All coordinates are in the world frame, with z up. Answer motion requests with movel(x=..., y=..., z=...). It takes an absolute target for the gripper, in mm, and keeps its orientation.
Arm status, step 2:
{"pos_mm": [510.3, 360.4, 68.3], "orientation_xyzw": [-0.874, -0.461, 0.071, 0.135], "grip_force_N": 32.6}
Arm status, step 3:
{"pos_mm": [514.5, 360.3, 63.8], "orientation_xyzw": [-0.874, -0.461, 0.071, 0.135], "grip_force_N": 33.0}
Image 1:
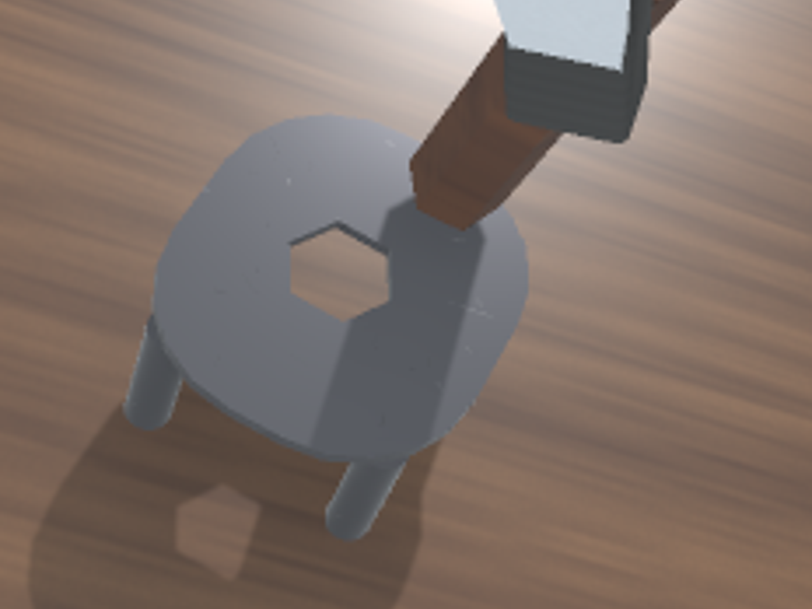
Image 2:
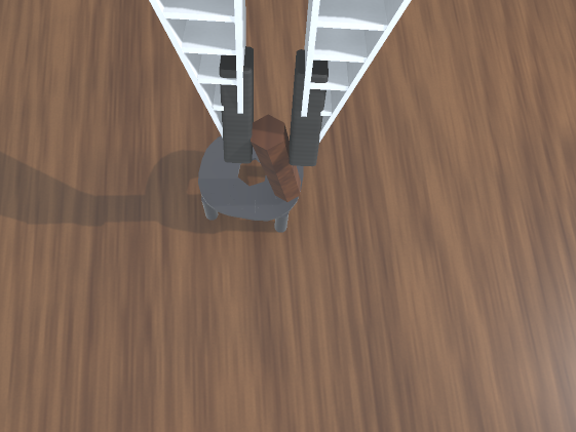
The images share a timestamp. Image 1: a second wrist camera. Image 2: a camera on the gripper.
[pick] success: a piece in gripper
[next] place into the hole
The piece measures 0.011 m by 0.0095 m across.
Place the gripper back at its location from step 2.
movel(x=510.3, y=360.4, z=68.3)
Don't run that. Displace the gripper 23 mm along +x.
movel(x=537.5, y=360.3, z=63.8)
